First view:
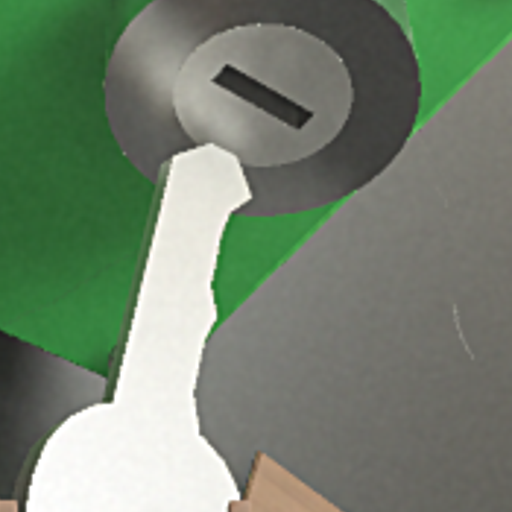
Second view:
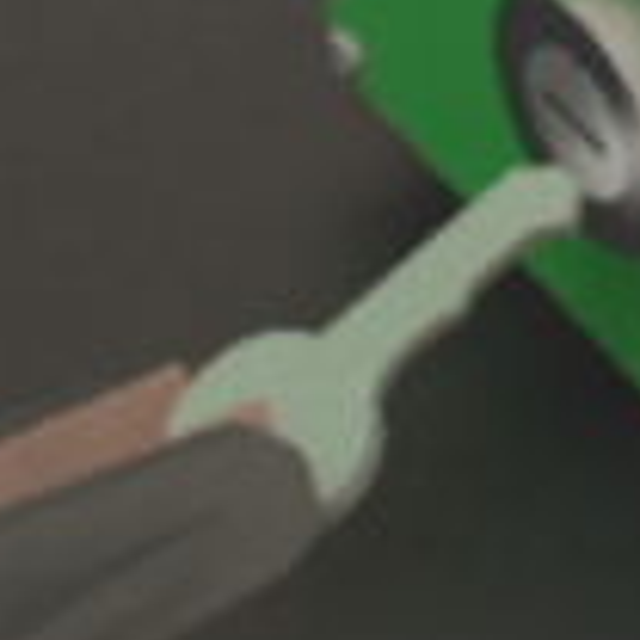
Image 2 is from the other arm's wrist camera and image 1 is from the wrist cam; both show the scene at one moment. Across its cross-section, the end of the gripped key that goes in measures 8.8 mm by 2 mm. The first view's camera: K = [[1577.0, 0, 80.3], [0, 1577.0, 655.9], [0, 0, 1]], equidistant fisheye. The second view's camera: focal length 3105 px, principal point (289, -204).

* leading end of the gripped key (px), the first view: (217, 154)
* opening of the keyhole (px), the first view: (263, 97)
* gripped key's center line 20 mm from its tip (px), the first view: (169, 359)
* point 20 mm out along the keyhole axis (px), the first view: (275, 255)
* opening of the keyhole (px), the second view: (575, 123)
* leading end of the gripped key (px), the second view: (572, 181)
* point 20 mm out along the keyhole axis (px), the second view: (384, 219)
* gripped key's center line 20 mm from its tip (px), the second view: (401, 329)
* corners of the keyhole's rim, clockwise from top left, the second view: (545, 84), (606, 144), (605, 162), (546, 103)
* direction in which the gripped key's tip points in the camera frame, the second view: [0.76, -0.64, 0.12]
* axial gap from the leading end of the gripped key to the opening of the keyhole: 1 mm
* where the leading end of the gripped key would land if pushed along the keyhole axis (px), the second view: (577, 179)
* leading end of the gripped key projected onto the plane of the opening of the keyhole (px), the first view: (217, 150)

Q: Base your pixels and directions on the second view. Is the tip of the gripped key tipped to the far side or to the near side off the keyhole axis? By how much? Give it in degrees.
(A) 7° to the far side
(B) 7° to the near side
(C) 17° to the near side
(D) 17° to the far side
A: C

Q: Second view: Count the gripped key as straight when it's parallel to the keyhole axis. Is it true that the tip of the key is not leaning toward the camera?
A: No

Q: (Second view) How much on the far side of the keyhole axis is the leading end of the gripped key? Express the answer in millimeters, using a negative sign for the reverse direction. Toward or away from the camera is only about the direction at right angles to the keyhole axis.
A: 5

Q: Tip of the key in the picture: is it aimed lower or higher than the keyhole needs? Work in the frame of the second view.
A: higher

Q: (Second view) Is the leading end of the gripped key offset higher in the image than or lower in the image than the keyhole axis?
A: lower

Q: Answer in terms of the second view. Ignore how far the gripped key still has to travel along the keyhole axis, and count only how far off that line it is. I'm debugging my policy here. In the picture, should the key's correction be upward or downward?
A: Upward

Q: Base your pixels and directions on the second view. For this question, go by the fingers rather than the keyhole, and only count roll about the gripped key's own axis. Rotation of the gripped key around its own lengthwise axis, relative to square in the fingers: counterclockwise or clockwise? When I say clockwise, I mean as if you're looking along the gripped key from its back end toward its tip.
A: clockwise

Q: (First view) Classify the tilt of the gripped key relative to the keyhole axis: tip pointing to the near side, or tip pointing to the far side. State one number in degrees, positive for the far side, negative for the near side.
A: -18
